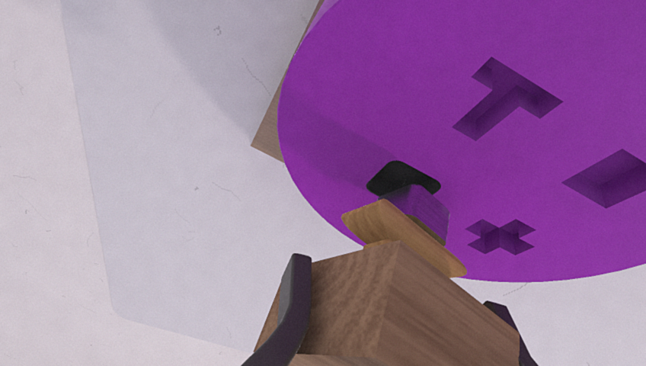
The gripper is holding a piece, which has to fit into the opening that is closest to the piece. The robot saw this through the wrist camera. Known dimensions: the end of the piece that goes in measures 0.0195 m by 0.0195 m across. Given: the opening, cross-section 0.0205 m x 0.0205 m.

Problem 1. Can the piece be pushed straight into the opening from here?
Not yet. Tilt the piece's back end 4° right and 2° toward the camera, pivoting on its leading end. Twist it 15° counterclockwise, as seen from its back end. Shift the piece 4.5 mm left and 2.5 mm toward the camera. Then guide it straight in.

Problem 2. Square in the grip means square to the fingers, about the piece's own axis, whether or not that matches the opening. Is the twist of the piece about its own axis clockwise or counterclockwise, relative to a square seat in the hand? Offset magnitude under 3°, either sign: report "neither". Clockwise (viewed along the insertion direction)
clockwise
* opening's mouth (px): [402, 186]
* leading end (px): [412, 204]
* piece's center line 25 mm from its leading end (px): [399, 269]
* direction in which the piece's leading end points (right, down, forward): [0.31, -0.76, 0.57]
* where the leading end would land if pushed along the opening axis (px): [414, 192]
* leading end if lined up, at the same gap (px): [400, 198]
